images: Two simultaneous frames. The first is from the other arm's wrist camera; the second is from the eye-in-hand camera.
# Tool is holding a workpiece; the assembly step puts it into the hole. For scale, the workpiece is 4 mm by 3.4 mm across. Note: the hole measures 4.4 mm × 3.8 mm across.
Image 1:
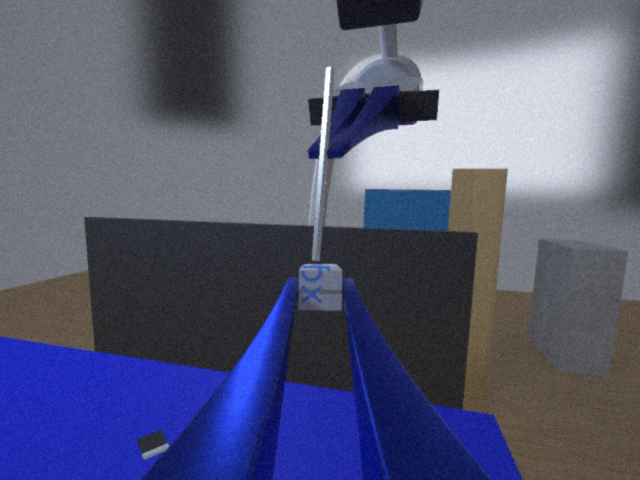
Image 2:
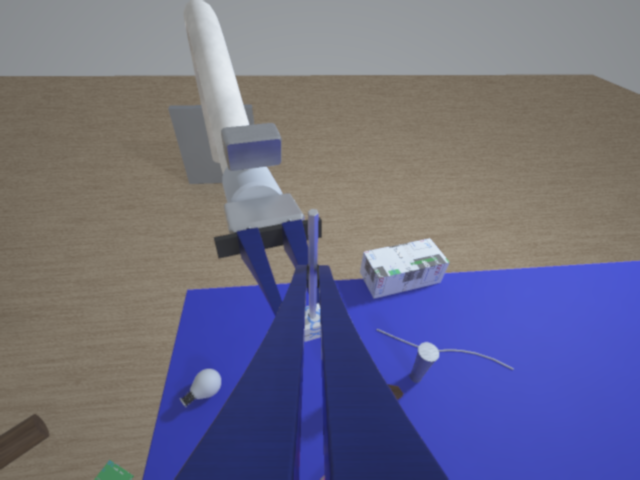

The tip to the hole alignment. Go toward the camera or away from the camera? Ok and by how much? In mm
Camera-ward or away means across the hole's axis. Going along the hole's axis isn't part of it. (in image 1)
toward, 2 mm
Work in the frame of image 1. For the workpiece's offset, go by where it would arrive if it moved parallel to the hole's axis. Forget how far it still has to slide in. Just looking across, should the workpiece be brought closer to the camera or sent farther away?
closer
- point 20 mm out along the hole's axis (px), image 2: (313, 296)
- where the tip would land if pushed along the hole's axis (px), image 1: (315, 264)
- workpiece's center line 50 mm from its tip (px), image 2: (312, 264)
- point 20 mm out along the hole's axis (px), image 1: (316, 218)
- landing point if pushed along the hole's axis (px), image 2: (312, 317)
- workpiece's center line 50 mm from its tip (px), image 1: (324, 146)
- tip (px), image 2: (312, 316)
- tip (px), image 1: (315, 260)
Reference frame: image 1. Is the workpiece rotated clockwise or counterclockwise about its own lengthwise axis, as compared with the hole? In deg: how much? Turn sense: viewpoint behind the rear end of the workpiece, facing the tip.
Hard to tell from this view: probably between 18° clockwise and 19° counterclockwise. I'd look again from closer, or from another side.
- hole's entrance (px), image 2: (311, 314)
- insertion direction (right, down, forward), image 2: [-0.07, 0.65, 0.76]
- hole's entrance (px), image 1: (315, 265)
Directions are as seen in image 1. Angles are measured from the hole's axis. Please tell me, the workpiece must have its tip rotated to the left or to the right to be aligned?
To the right.
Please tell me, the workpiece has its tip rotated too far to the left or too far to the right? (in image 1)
Too far to the left.
